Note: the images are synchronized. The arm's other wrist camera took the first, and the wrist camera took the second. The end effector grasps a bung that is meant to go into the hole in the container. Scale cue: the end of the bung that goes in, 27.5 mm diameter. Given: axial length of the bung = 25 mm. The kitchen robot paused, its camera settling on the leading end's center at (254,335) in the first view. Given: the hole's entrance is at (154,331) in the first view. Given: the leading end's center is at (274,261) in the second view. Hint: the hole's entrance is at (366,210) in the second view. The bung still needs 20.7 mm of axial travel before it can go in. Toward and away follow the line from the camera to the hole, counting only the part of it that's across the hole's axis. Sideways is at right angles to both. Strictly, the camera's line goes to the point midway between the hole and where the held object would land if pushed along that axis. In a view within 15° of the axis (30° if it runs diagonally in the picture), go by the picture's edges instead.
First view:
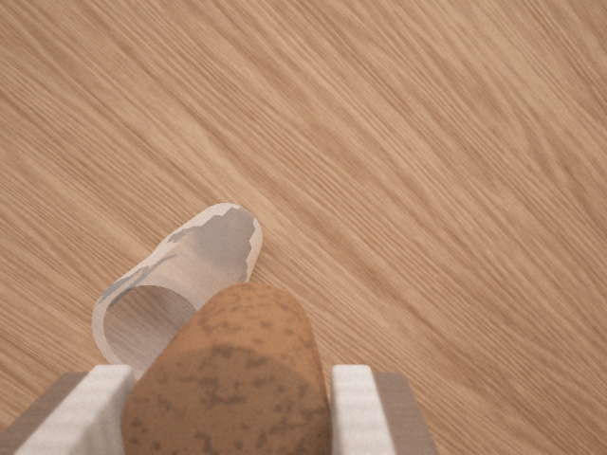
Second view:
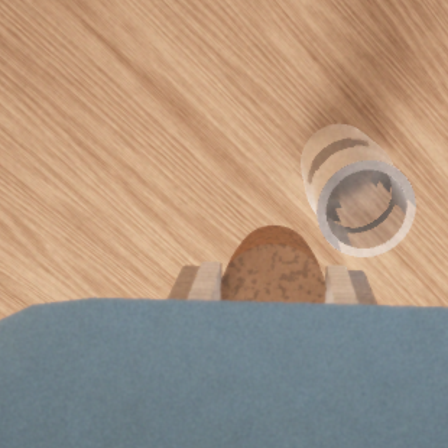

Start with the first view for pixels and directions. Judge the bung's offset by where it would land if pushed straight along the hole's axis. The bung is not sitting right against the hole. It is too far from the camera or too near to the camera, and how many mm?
Too near to the camera, by 26 mm.
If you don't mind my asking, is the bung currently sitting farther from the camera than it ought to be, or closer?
closer
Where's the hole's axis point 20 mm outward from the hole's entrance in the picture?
(114,381)
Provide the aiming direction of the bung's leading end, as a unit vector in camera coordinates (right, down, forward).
[0.00, -0.25, 0.97]
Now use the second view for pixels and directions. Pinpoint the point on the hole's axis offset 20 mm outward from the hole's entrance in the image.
(376,227)
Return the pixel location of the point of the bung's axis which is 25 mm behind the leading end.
(273,294)
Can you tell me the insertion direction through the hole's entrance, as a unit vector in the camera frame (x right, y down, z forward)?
[-0.02, -0.41, 0.91]
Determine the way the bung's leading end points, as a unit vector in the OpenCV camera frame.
[-0.02, -0.41, 0.91]
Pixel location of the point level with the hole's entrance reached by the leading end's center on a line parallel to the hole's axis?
(274,240)
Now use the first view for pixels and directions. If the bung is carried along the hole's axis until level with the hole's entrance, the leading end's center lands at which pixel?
(265,291)
